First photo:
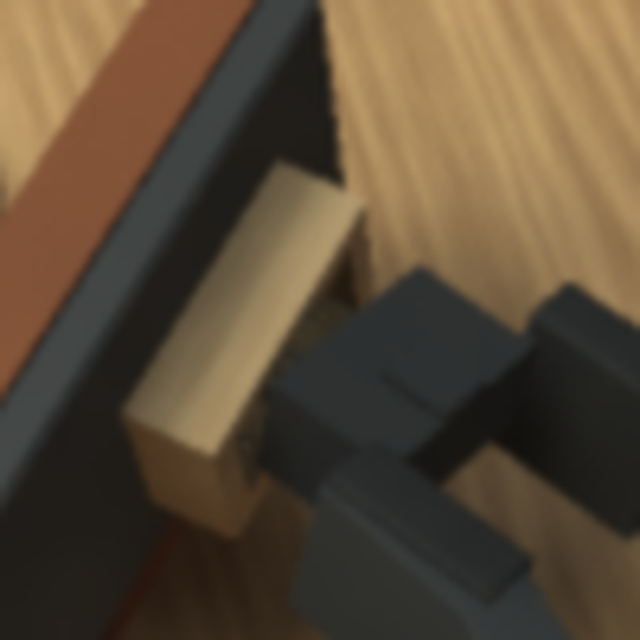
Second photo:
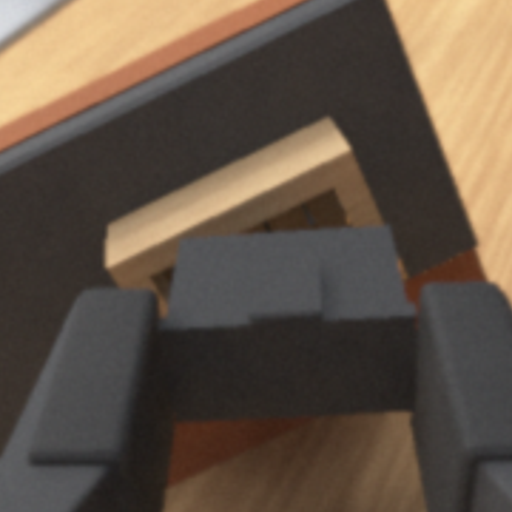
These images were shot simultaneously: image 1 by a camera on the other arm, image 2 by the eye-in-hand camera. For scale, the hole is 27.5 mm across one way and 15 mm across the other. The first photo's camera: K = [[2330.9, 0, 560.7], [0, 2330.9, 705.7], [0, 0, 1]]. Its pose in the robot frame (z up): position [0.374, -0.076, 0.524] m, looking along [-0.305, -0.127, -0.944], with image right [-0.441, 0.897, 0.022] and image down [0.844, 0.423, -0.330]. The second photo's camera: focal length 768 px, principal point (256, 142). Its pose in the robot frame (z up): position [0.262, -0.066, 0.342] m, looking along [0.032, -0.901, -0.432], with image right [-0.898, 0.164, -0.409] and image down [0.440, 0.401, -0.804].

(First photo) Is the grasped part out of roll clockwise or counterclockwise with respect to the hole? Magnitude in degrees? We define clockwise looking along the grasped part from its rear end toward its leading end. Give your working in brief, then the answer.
Across its leading end, its midline runs from (261, 423) to (407, 304)
Matched to the hole, that would run from (260, 444) to (410, 281)
So it's rolled about 19° clockwise
Answer: 19 deg clockwise

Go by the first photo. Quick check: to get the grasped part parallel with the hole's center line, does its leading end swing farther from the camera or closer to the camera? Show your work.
If it were straight, the grasped part would be seen about 74° from end-on
It's seen about 70° from end-on
Its rear end leans 74 - 70 = 4° closer to the camera, so its leading end points farther from the camera
Answer: closer

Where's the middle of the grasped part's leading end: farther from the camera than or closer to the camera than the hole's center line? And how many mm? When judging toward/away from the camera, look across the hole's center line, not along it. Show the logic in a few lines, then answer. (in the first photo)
The first photo: leading end at (336, 362), hole at (299, 373)
The second photo: leading end at (288, 274), hole at (263, 273)
Let g be the gap along the axis, d the offset away from the first photo's camera, and s the offset downward in the first photo
s ≈ -3.0 mm
In the first photo it looks 3.3 mm out along the axis: 0.96 g + 0.28 d = 3.3
In the second photo it looks 3.1 mm across the axis (right is positive): 0.54 d - 0.84 s = 3.1
Solving: g = 3.1 mm, d = 1.1 mm
Answer: 1.1 mm farther

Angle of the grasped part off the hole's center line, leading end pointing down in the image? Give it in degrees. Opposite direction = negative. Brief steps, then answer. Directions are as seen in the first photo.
Leading end at (336, 362)
10 mm back along its center line: (403, 411)
If it were straight, that would be at (413, 397)
The difference has a component of 16.8 px down in the image
At about 8.71 px/mm, that's 16.8 / 8.71 = 1.9 mm
Its rear end leans asin(1.9 / 10) = 11° that way, so its leading end points up in the image
Answer: -11

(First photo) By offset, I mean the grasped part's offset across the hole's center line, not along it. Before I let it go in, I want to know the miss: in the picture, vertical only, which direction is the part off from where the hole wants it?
Up

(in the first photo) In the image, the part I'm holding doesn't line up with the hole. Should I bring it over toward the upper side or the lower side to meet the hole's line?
lower
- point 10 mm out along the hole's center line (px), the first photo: (376, 408)
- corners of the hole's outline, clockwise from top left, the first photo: (351, 247), (358, 311), (249, 497), (235, 441)
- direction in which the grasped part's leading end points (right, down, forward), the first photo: [-0.79, -0.59, 0.18]
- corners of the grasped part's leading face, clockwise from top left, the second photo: (180, 237), (389, 223), (390, 310), (195, 321)
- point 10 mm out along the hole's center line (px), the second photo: (277, 317)
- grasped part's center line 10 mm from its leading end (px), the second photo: (289, 326)
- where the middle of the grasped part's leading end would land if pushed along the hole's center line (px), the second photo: (283, 261)
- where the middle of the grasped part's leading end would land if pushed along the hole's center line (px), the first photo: (312, 350)

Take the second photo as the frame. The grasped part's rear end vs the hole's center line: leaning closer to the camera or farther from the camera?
farther

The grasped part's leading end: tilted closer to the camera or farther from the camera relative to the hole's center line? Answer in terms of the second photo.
closer
